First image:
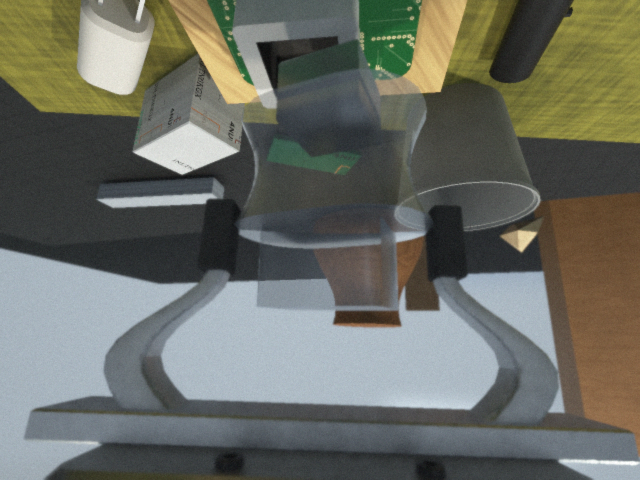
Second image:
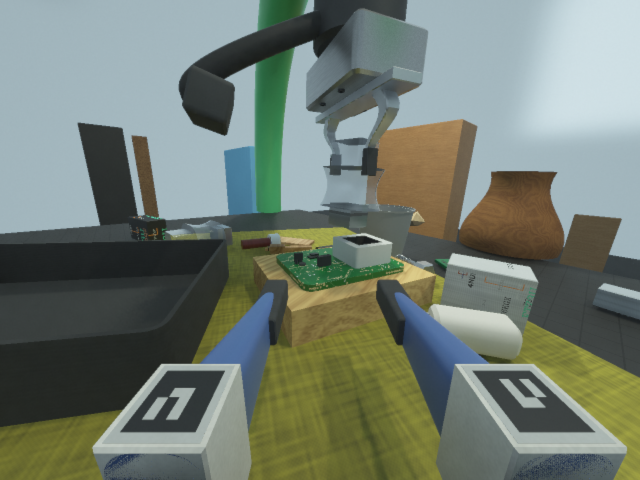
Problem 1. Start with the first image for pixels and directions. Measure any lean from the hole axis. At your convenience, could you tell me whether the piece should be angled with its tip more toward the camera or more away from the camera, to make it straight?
Away
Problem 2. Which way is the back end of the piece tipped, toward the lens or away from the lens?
Away from the lens
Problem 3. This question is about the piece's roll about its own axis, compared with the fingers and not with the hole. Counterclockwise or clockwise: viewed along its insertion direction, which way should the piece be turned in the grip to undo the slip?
It should be turned clockwise in the grip.
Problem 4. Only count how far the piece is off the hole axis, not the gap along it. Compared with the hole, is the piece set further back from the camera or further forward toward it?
Further forward
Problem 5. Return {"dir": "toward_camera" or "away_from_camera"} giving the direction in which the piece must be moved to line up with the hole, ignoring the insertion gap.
{"dir": "away_from_camera"}
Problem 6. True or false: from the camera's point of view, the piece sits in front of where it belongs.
True
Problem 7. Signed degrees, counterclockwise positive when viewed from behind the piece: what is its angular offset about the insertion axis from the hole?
+15.8
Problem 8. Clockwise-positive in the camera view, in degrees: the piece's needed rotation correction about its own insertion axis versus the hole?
15.8°
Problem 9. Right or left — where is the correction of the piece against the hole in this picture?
Left
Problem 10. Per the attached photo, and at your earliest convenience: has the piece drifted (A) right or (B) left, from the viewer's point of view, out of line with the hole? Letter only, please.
A
